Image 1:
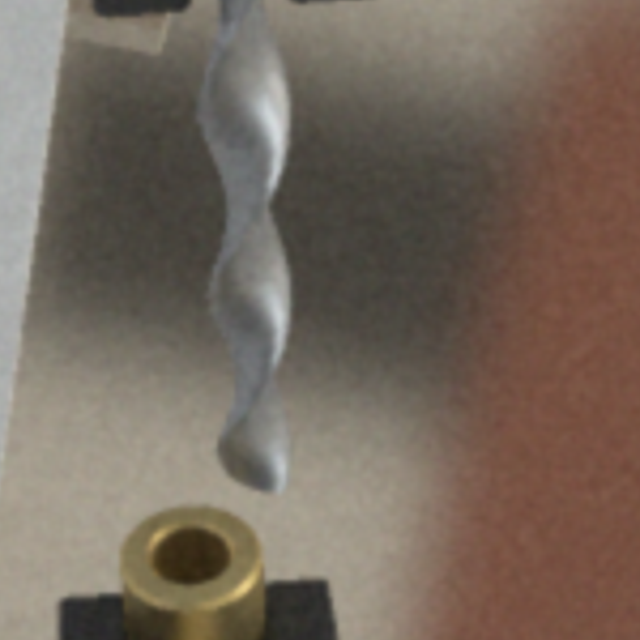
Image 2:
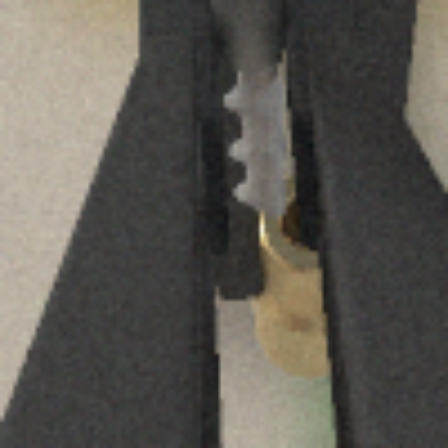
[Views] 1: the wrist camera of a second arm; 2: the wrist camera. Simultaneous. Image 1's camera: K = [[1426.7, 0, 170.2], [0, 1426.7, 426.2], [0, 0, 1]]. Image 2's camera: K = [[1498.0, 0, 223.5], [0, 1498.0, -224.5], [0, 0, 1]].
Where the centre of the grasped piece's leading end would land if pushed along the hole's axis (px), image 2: [263, 221]
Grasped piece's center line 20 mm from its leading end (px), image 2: [256, 134]
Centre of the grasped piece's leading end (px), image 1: [254, 476]
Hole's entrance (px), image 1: [190, 552]
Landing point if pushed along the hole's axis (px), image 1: [256, 550]
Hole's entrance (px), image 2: [309, 220]
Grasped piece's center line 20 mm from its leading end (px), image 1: [247, 240]

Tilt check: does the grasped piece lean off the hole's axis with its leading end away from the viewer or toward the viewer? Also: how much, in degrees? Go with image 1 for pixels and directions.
0 degrees
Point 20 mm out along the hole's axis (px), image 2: [311, 160]
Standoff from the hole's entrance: 8 mm

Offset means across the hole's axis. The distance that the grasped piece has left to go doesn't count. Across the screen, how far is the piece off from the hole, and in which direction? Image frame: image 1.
5 mm to the right

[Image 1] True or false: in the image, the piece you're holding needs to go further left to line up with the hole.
True
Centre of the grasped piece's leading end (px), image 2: [261, 200]
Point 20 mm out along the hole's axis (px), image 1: [174, 340]
